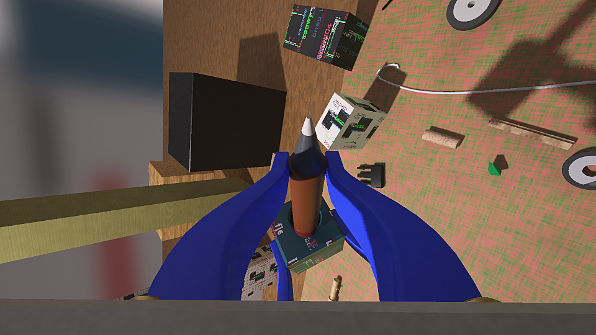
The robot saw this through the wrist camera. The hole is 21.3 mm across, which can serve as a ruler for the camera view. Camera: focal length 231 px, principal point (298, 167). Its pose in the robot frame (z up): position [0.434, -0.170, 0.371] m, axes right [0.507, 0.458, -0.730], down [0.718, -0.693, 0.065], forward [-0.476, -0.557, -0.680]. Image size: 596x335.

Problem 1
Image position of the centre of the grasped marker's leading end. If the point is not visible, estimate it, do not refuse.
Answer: (305, 226)
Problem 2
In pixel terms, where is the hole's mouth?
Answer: (304, 216)
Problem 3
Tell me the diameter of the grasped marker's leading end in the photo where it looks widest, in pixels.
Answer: 20 px
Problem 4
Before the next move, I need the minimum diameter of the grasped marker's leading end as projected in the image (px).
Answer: 20 px
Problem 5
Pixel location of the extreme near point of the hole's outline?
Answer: (310, 230)
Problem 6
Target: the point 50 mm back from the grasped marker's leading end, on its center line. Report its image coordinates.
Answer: (306, 190)
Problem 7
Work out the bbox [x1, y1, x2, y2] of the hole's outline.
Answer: [289, 201, 320, 231]
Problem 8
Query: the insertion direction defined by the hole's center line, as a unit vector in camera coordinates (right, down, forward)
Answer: [0.13, 0.48, 0.87]
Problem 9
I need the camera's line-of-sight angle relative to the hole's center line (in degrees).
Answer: 18°
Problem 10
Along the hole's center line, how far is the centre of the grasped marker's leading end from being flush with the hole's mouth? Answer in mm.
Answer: 1 mm
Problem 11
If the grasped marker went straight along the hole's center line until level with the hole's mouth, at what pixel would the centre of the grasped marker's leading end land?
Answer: (305, 226)
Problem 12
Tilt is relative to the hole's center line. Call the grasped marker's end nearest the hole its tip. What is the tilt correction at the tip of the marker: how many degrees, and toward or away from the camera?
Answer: 3° away from the camera
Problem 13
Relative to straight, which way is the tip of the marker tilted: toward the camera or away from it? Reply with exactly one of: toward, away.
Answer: toward
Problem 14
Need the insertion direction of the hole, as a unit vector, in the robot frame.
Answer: [0.00, -0.76, -0.65]
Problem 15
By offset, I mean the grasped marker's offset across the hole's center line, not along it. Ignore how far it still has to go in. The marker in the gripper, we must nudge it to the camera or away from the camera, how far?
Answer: Away from the camera, 7 mm.
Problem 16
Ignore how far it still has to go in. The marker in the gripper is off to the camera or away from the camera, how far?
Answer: To the camera, 7 mm.
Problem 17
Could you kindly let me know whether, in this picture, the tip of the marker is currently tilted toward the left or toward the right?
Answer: The tip is tilted toward the left.
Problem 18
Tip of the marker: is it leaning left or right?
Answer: Left.
